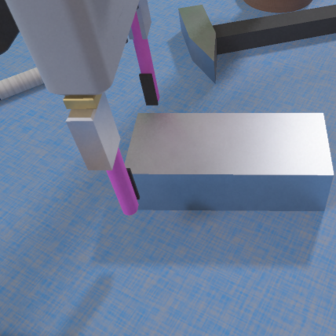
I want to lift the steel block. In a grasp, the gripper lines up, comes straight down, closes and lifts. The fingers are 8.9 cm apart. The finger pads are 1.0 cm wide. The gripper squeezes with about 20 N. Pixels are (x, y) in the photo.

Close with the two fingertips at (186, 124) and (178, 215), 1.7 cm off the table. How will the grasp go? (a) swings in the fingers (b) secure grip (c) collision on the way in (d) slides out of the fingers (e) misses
a
